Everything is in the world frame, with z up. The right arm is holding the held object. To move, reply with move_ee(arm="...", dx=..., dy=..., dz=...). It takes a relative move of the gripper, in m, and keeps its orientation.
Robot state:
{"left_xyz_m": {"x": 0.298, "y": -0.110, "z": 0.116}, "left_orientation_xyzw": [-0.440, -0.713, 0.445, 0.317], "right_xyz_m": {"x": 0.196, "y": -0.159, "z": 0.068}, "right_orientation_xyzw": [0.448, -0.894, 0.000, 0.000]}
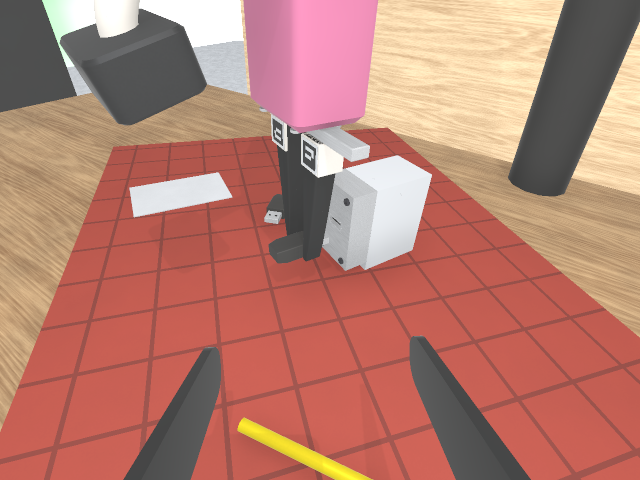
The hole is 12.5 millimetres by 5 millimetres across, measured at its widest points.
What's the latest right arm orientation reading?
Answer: [0.448, -0.894, 0.000, 0.000]

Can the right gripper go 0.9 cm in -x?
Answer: move_ee(arm="right", dx=-0.009, dy=0.000, dz=0.000)
